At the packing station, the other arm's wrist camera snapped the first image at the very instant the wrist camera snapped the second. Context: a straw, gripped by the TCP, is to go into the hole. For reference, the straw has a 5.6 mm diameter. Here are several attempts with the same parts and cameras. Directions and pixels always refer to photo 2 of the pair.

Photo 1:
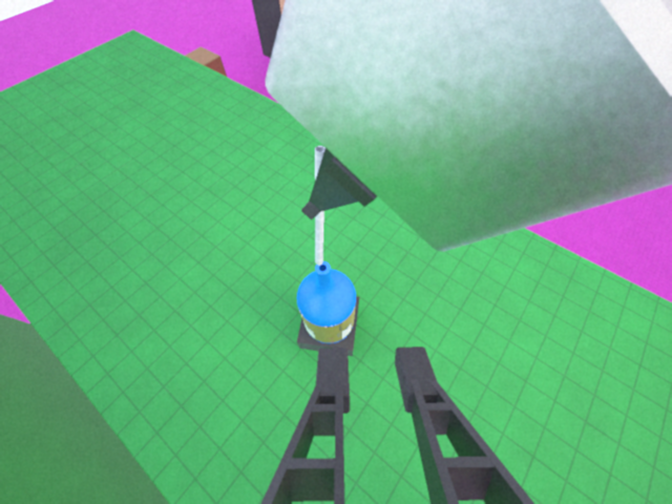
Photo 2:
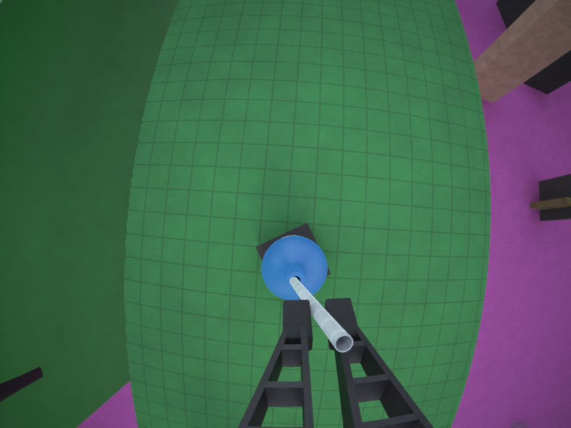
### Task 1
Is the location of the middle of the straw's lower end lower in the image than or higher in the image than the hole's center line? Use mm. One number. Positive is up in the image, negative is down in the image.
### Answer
1.7

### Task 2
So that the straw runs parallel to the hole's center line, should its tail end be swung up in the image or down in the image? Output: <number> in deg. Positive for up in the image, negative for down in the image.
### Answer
0

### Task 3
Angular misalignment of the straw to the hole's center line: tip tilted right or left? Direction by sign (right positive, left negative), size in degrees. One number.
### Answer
-7

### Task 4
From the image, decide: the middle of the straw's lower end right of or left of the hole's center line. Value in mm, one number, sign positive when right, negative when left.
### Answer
-1.7
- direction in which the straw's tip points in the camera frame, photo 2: [-0.11, 0.06, 0.99]

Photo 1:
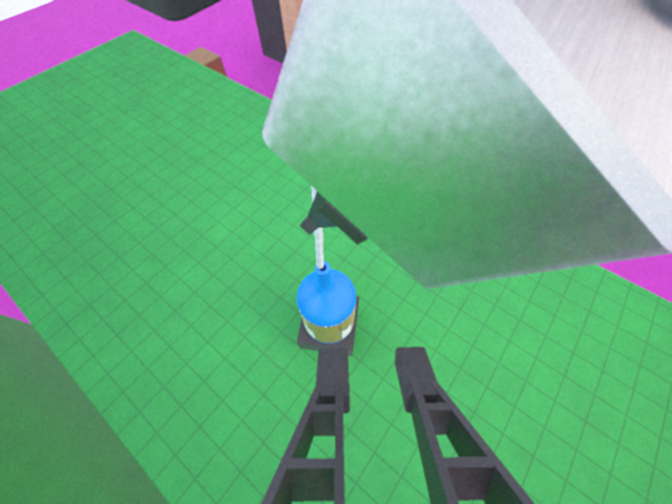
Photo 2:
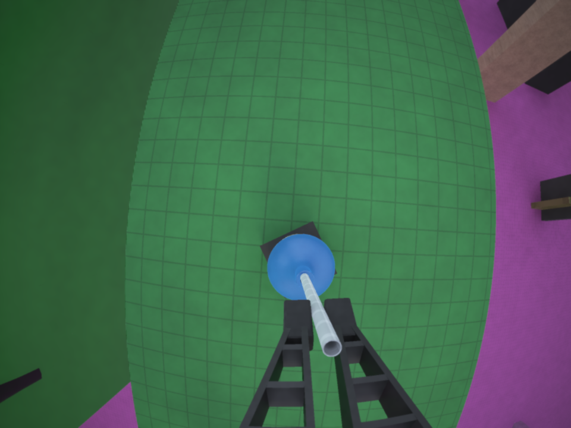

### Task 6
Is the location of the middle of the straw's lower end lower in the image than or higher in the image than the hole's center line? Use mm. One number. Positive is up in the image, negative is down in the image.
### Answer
2.2

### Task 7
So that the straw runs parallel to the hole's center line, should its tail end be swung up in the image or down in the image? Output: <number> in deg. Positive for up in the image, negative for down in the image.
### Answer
2

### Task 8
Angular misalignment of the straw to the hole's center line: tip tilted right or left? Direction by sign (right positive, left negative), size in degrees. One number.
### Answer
-1

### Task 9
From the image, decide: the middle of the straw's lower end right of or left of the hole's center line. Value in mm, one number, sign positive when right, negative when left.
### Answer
-0.7
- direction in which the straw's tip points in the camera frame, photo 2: [-0.01, 0.03, 1.00]

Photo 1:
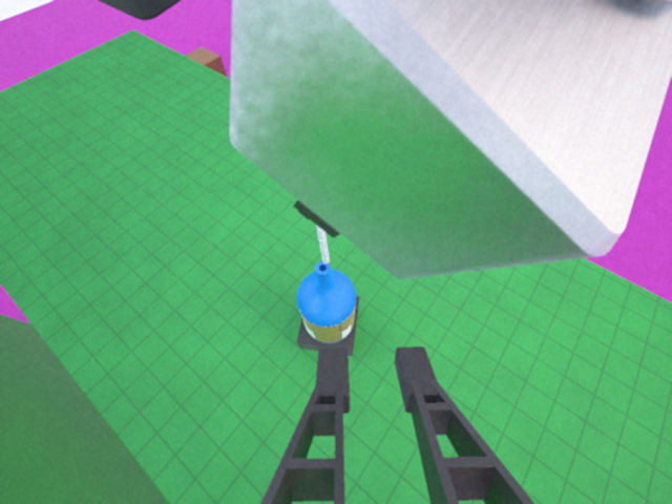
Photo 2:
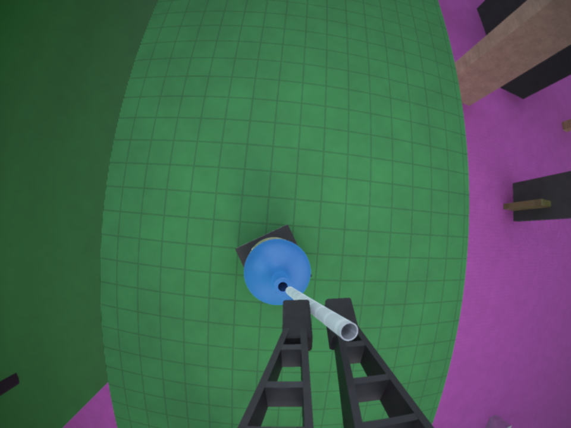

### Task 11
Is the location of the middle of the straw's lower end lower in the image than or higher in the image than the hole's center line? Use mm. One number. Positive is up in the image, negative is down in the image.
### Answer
-1.1

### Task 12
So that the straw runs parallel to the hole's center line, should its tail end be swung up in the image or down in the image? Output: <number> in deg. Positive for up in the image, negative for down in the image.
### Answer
-6

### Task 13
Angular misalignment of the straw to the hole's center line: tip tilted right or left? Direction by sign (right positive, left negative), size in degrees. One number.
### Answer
-3

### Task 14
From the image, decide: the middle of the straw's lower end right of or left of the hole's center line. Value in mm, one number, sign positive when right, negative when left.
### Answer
3.9
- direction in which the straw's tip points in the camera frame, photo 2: [-0.14, 0.16, 0.98]
